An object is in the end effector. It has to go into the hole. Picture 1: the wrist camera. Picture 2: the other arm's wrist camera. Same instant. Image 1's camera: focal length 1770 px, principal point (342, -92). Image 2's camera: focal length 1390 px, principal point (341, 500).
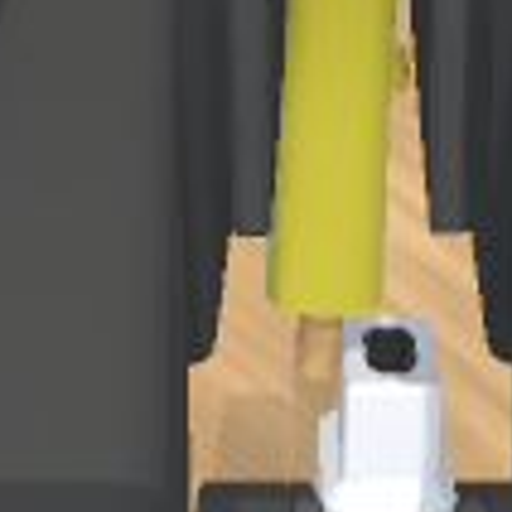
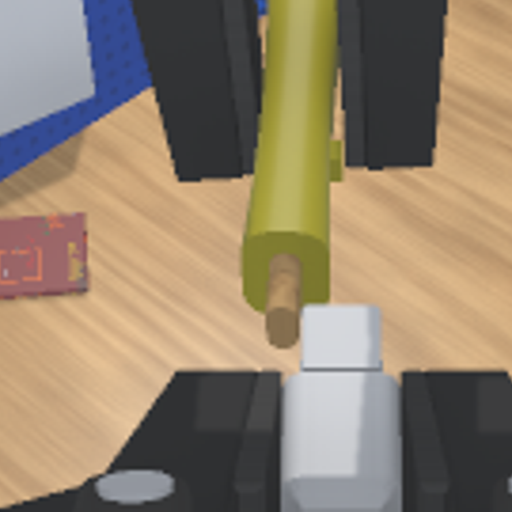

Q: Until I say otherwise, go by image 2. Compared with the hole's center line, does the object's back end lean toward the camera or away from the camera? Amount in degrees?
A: 0°

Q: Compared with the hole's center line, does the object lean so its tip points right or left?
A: left

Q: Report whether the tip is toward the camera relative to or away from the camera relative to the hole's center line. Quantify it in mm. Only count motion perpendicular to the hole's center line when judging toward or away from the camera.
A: toward, 1 mm
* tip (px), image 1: (317, 358)
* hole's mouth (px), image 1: (389, 349)
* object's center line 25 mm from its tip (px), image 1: (336, 63)
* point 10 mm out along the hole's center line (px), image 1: (395, 237)
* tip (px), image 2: (282, 328)
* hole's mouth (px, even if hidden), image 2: (341, 341)
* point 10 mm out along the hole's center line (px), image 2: (341, 270)
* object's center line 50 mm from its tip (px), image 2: (304, 25)
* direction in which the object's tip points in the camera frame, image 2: [-0.03, 0.79, -0.61]
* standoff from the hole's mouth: 0 mm
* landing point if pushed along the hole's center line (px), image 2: (282, 330)
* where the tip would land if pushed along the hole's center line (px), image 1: (317, 360)

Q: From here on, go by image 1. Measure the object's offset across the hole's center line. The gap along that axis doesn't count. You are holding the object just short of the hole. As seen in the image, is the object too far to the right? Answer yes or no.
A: No

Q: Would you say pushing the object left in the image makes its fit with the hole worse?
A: Yes
